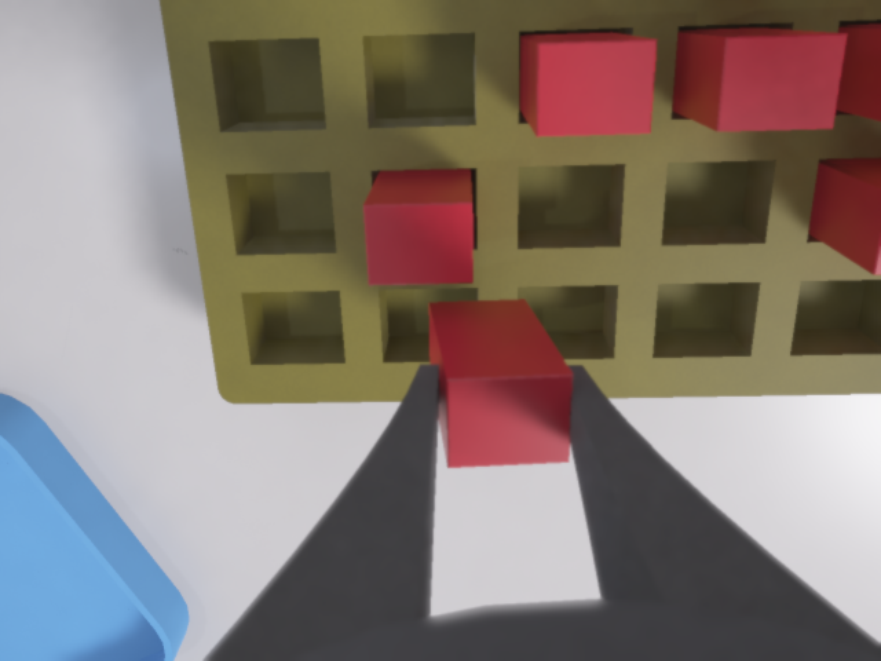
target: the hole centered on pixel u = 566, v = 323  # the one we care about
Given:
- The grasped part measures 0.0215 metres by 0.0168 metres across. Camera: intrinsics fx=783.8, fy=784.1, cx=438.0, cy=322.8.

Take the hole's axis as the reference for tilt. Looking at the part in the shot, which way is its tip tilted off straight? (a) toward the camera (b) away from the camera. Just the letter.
b

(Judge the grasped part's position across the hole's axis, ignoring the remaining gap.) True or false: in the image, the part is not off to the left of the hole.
False

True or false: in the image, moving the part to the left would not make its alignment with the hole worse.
False

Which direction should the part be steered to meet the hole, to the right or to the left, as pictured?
It should be steered to the right.

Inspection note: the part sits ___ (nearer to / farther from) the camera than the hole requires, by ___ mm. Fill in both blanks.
Nearer to, 8.1 mm

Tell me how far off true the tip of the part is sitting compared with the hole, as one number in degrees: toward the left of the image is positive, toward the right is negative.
7°
